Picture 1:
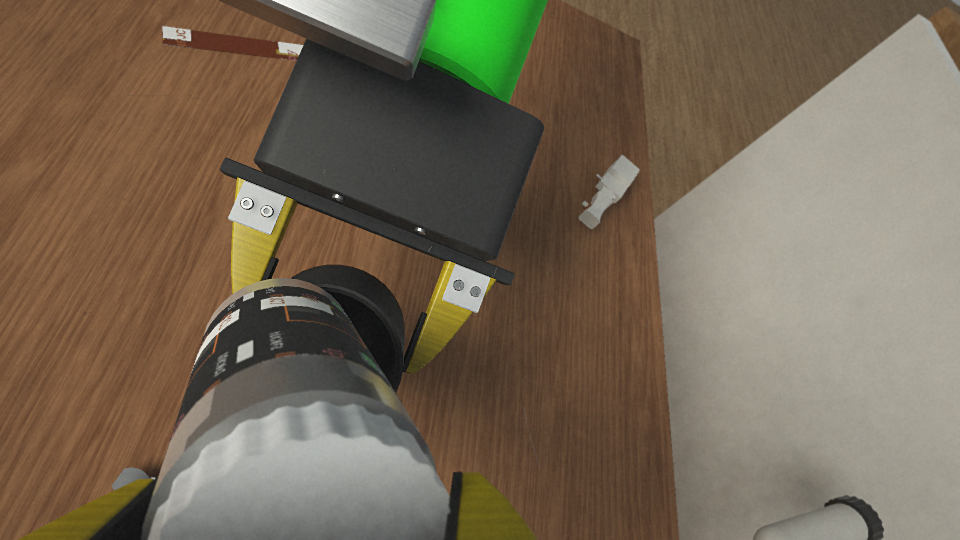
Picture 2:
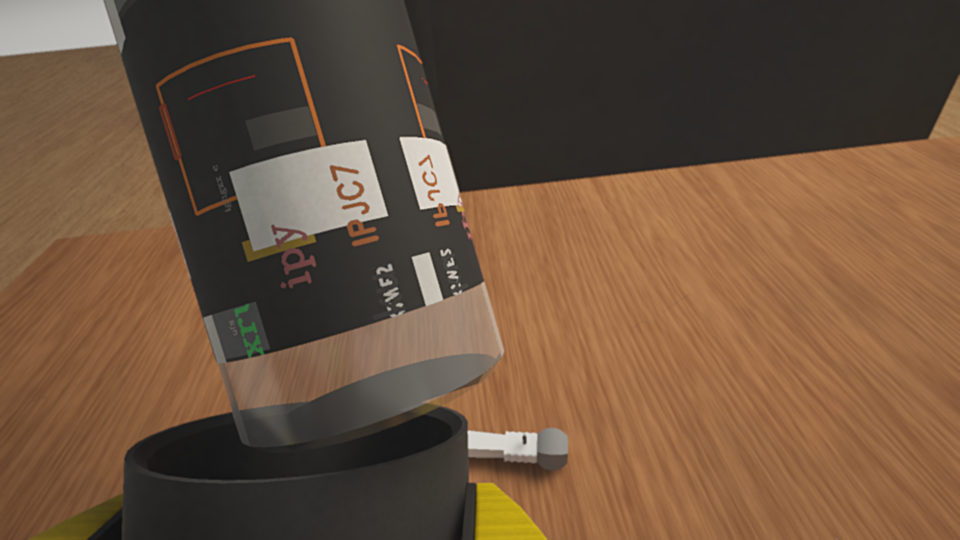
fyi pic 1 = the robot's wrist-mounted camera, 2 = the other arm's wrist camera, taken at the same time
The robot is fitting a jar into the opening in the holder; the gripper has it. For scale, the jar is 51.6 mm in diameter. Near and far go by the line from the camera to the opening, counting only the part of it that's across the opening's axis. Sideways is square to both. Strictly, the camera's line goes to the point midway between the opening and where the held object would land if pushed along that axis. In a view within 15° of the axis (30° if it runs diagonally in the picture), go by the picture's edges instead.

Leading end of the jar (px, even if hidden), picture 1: [281, 344]
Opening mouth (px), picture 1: [320, 363]
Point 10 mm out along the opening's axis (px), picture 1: [315, 373]
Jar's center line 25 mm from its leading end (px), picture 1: [284, 368]
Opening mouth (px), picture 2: [313, 428]
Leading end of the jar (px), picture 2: [382, 394]
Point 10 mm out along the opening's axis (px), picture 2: [313, 379]
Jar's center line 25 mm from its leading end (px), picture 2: [345, 274]
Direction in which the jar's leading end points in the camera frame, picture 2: [0.28, 0.96, 0.04]
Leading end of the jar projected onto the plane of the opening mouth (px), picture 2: [382, 433]
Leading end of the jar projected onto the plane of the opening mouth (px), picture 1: [286, 338]

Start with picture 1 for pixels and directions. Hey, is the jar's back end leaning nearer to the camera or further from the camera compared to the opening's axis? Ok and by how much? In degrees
9 deg nearer

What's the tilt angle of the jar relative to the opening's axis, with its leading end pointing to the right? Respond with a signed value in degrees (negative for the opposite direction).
-13

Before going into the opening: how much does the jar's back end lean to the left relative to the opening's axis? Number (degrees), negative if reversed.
-13

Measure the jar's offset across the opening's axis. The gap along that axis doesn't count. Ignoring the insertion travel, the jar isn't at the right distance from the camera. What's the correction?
Move it farther from the camera.

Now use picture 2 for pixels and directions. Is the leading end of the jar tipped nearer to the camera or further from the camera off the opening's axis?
Further

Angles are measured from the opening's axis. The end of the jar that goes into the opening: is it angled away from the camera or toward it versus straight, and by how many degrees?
Away from the camera, 2°

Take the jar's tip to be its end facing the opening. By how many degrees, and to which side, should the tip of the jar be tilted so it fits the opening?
16° to the left

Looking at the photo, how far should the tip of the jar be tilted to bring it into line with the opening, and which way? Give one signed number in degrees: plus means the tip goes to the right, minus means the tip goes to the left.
-16°
